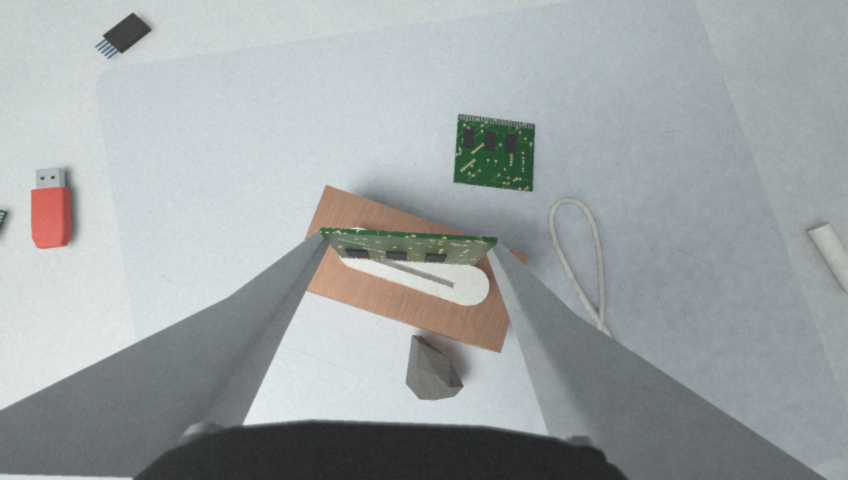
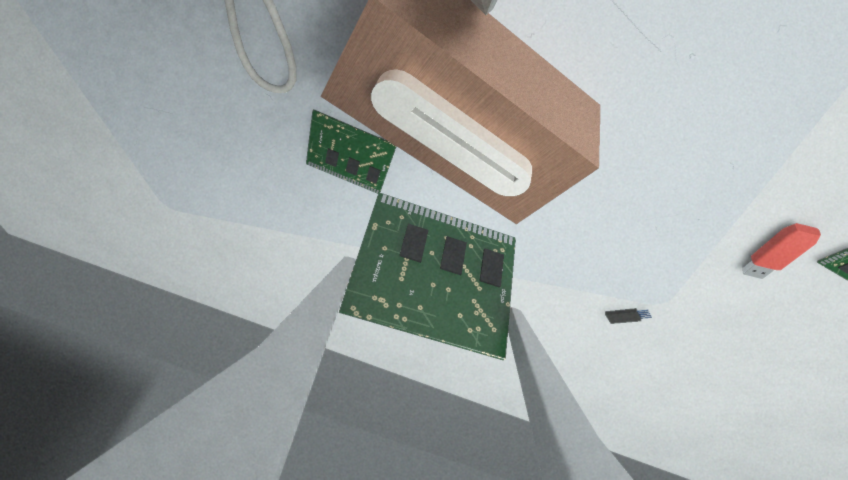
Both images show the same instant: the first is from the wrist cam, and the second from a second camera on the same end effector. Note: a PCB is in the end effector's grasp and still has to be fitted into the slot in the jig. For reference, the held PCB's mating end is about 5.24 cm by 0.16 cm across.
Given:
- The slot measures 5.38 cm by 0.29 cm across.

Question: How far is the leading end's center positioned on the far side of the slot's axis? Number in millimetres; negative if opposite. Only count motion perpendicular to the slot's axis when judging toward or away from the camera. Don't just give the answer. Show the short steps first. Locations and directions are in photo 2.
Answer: Leading end at [448, 216], slot at [466, 146]
Gap along the axis ≈ 41.1 mm
Pushed straight in, it lands at [469, 143]
Its miss has a component of 3.9 px closer to the camera
Scale that way ≈ 1.88 px/mm
Offset = 3.9 / 1.88 = 2.1 mm
So: -2.1
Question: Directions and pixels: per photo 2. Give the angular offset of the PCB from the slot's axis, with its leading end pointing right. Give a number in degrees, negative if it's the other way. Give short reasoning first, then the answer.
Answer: Leading end at [448, 216]
30 mm back along its center line: [433, 287]
If it were straight, that would be at [427, 284]
The difference has a component of 6.5 px right
At about 3.12 px/mm, that's 6.5 / 3.12 = 2.1 mm
Its rear end leans asin(2.1 / 30) = 4° that way, so its leading end points left
So: -4
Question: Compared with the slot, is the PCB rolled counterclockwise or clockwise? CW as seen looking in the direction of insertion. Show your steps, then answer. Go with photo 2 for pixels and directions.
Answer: Across its leading end, its midline runs from [380, 193] to [513, 237]
Matched to the slot, that would run from [386, 182] to [503, 246]
So it's rolled about 15° counterclockwise
So: counterclockwise
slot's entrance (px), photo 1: [402, 267]
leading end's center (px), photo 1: [408, 260]
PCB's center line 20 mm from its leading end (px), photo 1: [408, 251]
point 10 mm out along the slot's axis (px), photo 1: [404, 264]
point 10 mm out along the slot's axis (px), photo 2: [461, 162]
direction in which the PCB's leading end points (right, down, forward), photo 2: [0.17, -0.80, 0.57]
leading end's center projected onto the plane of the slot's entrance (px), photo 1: [401, 271]
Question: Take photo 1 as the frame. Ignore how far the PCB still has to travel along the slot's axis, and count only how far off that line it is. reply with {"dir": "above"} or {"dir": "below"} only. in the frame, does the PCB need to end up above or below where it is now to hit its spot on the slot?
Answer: {"dir": "above"}
